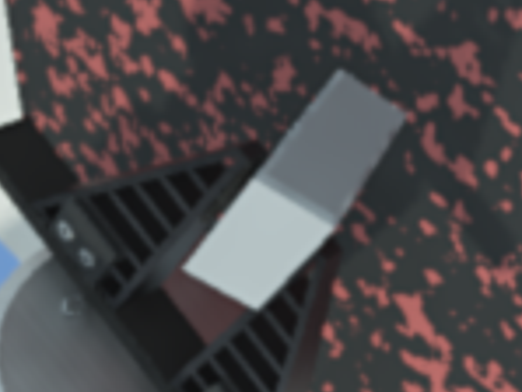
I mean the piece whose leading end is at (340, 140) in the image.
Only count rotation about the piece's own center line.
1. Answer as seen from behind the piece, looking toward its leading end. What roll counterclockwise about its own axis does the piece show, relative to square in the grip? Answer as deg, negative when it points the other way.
-24
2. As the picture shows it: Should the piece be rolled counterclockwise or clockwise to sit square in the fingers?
Clockwise
